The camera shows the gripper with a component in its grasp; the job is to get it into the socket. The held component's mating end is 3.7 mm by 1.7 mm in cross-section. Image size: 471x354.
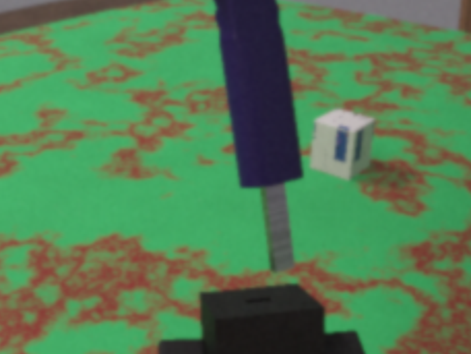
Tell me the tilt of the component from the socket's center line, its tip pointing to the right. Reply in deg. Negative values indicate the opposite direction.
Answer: 5.2

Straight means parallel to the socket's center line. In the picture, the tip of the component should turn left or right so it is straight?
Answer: left

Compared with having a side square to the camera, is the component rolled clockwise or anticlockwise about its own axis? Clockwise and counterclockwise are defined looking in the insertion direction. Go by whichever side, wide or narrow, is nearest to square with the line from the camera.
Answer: anticlockwise

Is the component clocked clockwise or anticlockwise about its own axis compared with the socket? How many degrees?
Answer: Unclear from this view: somewhere between 0.0 degrees and 42.0 degrees anticlockwise. A closer look or another angle would help.

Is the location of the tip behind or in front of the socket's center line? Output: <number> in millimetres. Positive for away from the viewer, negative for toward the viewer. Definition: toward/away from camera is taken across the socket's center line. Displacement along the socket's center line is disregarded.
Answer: -2

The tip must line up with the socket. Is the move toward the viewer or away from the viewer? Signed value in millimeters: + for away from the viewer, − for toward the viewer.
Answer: 2

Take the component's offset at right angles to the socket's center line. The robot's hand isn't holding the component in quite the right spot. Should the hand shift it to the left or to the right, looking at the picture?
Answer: It should shift it to the left.

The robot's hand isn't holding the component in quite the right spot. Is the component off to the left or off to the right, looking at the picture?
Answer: It's off to the right.
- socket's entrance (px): (259, 299)
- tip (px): (282, 269)
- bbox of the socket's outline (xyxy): [245, 296, 273, 302]
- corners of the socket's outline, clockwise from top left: (245, 299), (270, 296), (273, 300), (248, 302)
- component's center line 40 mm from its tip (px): (248, 18)
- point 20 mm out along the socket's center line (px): (255, 179)

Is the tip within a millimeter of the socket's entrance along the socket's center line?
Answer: no
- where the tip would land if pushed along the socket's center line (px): (283, 301)
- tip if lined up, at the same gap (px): (258, 267)
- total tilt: 5.4 degrees
